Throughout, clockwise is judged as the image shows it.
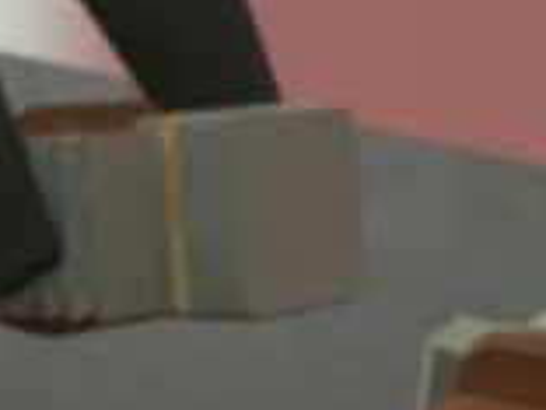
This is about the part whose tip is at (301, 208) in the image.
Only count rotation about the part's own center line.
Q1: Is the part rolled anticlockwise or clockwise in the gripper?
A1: Clockwise
